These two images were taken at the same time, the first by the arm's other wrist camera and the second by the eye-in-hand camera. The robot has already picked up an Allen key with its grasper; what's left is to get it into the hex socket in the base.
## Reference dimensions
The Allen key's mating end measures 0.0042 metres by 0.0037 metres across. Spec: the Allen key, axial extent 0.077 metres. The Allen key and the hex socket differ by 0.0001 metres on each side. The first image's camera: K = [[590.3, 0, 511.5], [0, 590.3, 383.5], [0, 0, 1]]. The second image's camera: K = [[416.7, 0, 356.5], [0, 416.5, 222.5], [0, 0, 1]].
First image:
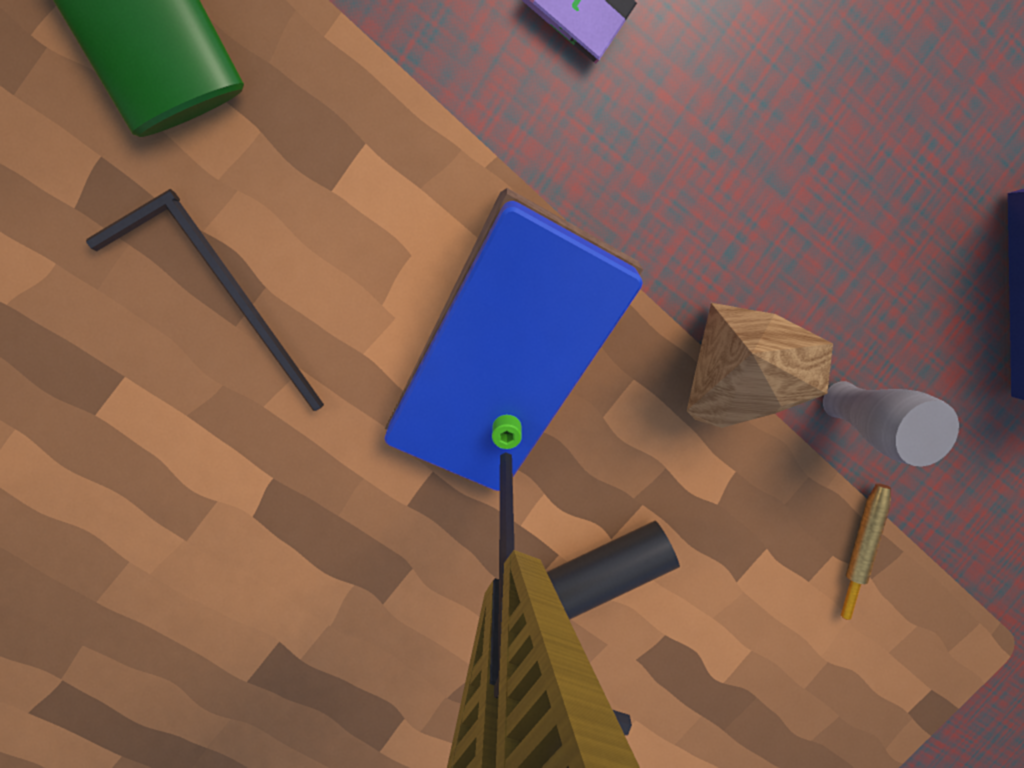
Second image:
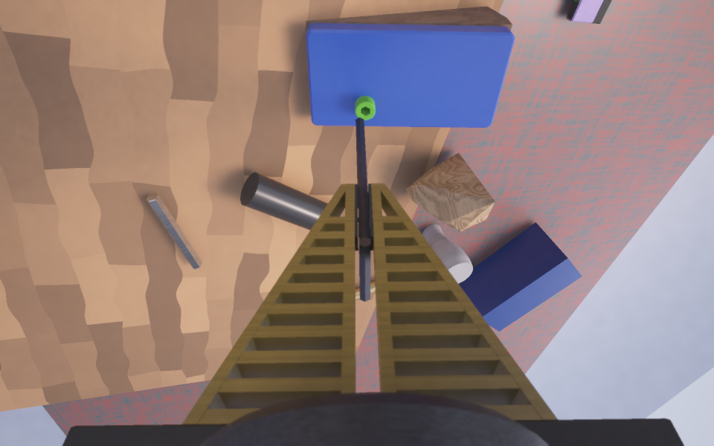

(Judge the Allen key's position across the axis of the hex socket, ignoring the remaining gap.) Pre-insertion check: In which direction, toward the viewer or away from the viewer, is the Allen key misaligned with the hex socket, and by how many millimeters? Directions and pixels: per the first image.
Away from the viewer, 2.7 mm
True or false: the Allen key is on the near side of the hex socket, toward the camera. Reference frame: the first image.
False
